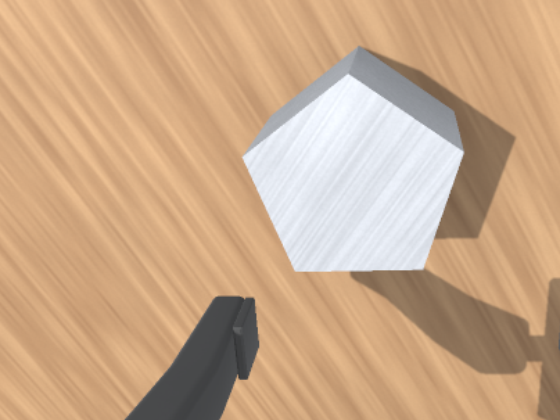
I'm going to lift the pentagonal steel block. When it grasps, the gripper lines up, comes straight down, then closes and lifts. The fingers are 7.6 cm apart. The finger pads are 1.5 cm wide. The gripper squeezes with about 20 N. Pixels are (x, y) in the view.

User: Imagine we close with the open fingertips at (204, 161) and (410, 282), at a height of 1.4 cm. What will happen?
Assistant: It slips out as the fingers close.
